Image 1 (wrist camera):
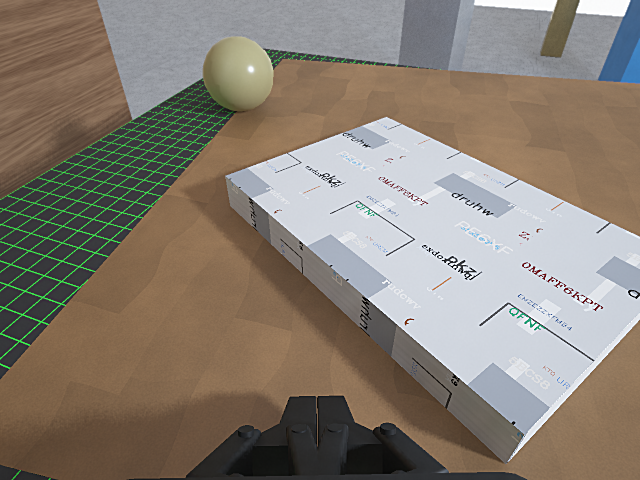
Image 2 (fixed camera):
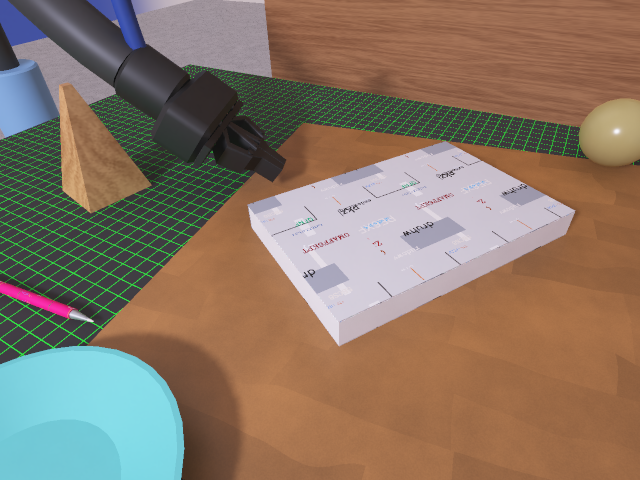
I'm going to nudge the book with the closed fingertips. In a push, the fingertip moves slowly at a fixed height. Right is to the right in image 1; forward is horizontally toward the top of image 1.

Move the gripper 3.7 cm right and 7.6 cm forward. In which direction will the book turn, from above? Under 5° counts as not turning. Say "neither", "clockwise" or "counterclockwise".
neither
